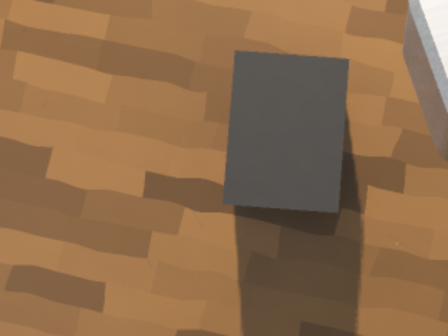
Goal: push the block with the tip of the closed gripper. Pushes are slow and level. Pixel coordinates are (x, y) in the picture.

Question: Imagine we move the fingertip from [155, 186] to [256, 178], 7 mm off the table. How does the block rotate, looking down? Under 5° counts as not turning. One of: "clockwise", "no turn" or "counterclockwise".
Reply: counterclockwise
